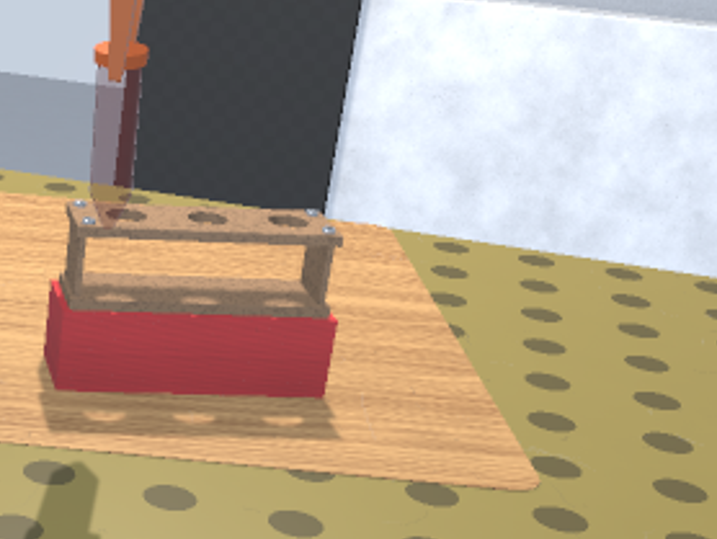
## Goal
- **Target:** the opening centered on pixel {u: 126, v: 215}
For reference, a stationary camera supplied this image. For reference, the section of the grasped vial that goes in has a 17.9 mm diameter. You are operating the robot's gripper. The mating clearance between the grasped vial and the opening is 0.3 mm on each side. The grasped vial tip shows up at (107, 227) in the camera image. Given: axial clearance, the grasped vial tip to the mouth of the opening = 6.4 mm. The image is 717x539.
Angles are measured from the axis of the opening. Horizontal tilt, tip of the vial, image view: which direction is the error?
Right

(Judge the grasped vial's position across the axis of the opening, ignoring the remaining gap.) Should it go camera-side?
No.

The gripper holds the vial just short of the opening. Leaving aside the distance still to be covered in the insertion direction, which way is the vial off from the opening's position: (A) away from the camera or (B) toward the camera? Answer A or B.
B

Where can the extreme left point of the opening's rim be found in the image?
(105, 213)

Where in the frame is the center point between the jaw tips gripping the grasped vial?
(119, 75)

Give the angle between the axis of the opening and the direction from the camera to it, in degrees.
73

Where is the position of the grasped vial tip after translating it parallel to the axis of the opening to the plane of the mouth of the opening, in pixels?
(106, 241)

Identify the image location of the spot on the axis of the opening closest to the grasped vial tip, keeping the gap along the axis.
(127, 201)
